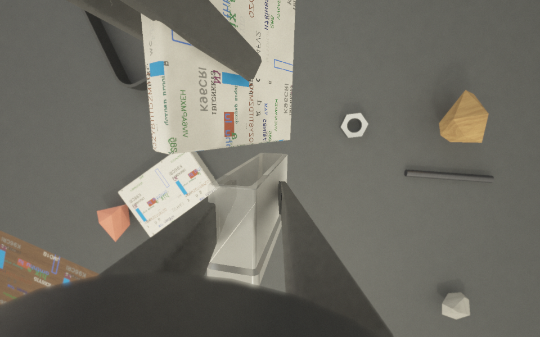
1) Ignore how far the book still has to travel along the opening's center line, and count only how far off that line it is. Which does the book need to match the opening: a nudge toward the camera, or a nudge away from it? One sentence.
It needs a nudge away from the camera.

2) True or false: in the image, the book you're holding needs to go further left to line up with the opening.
False
